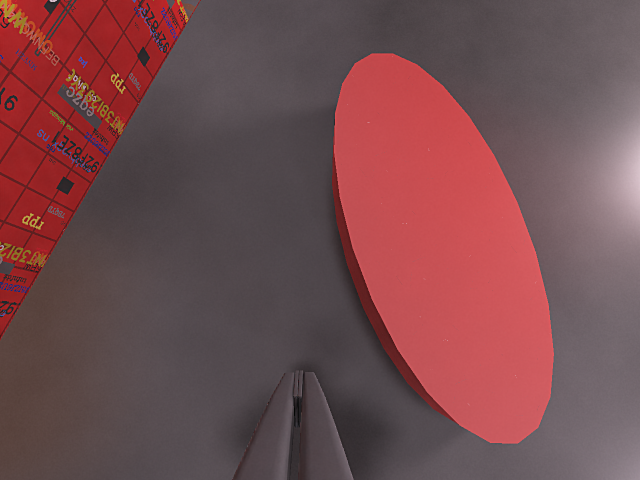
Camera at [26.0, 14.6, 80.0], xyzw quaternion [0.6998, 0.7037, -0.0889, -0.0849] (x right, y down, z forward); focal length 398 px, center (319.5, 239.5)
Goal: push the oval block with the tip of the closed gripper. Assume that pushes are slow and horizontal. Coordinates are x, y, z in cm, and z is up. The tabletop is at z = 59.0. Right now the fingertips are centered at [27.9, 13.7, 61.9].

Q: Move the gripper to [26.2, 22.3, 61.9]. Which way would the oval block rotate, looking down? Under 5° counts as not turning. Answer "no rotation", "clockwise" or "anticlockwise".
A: anticlockwise

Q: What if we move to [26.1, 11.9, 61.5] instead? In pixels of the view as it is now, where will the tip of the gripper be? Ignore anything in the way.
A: [261, 341]

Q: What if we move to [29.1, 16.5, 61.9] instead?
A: [365, 416]
